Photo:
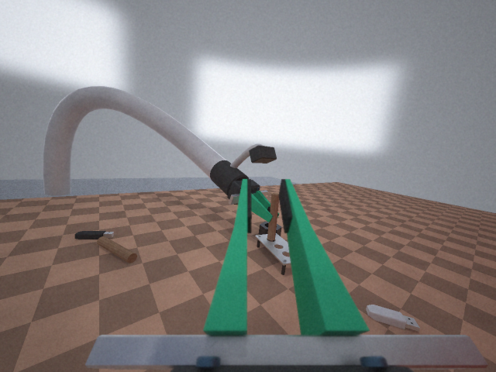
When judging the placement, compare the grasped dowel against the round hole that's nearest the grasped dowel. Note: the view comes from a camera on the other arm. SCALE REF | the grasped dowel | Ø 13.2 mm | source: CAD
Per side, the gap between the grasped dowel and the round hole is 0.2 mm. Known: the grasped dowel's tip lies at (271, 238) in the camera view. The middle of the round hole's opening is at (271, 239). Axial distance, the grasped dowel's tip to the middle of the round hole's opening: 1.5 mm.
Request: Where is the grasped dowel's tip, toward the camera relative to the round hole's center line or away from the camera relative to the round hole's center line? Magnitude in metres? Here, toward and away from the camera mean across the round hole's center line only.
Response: Unclear from this view: probably between 0.0100 m toward and 0.0060 m away. I'd look again from closer, or from another side.
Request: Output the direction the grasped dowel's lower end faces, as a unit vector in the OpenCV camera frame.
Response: [-0.07, 0.98, 0.16]
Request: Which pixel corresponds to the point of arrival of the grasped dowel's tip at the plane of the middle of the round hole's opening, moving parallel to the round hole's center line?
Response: (271, 239)
